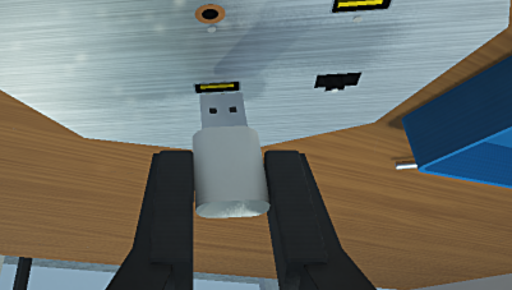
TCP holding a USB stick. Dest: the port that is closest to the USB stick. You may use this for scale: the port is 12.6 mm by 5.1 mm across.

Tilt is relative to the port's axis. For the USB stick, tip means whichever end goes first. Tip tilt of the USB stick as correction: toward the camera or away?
As correction, the tip should be tilted 7° toward the camera.
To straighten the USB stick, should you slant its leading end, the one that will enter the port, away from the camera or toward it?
toward
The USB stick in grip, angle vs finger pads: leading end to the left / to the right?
left
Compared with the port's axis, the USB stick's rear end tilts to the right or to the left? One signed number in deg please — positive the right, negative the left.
2
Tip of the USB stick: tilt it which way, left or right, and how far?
2° to the right
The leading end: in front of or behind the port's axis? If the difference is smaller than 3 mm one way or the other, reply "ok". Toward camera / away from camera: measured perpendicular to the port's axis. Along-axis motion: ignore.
ok
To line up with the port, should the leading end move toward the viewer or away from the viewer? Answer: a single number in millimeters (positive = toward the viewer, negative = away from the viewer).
-0.7
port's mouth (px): (217, 87)
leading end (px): (220, 97)
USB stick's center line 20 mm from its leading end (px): (228, 163)
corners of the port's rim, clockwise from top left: (194, 84), (239, 81), (239, 90), (196, 93)
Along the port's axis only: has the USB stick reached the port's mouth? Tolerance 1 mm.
no
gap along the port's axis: 3.9 mm
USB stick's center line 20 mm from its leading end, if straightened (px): (225, 168)
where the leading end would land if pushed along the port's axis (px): (220, 85)
